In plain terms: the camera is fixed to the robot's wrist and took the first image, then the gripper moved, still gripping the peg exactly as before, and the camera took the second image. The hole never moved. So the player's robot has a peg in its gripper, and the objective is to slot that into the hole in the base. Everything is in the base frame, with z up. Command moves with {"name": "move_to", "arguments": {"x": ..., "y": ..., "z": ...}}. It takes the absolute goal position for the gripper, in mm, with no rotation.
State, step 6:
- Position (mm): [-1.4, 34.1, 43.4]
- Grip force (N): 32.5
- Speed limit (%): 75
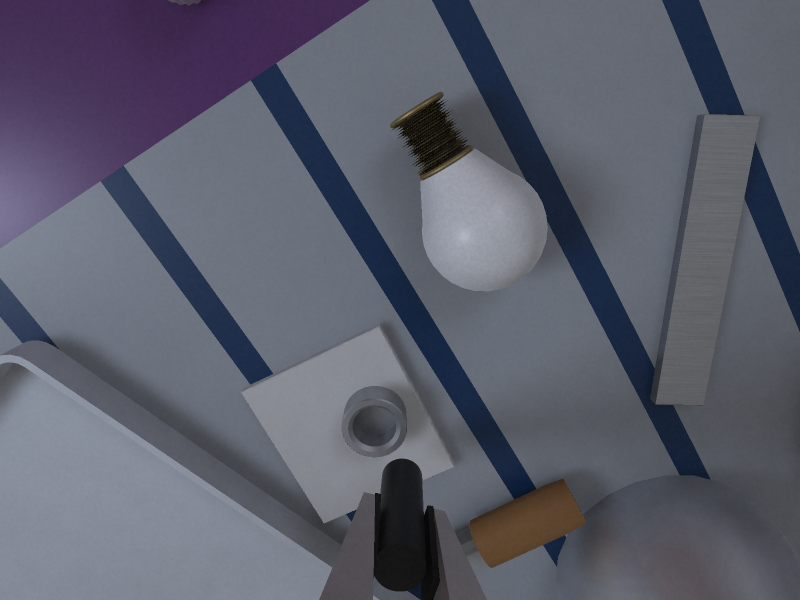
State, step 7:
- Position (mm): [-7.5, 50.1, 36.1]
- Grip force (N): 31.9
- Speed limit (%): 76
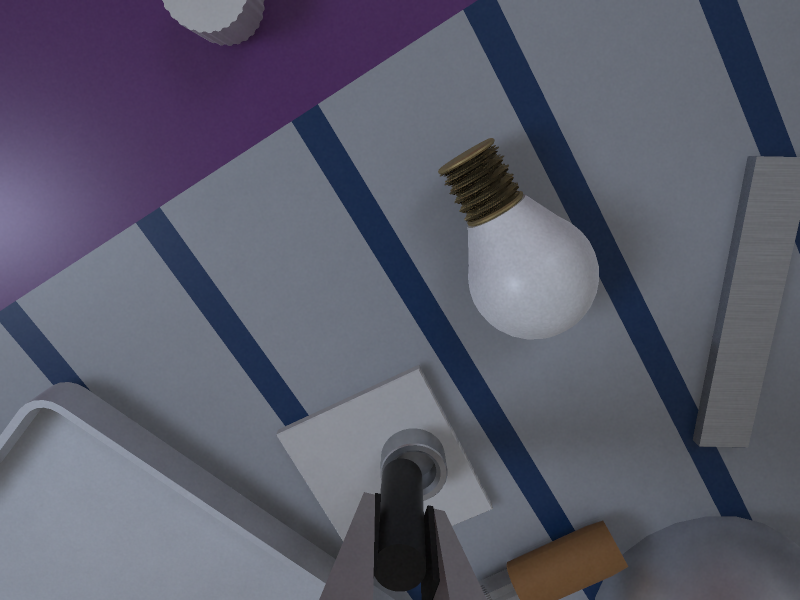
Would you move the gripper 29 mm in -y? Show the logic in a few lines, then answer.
Now at [-7.5, 50.1, 36.1]
Move by [0.0, -29.0, 0.0]
x: -7.5 + 0.0 = -7.5
y: 50.1 - 29.0 = 21.1
z: 36.1 + 0.0 = 36.1
=> {"name": "move_to", "arguments": {"x": -7.5, "y": 21.1, "z": 36.1}}
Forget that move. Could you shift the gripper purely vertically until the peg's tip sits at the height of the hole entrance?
{"name": "move_to", "arguments": {"x": -7.5, "y": 50.1, "z": 33.6}}
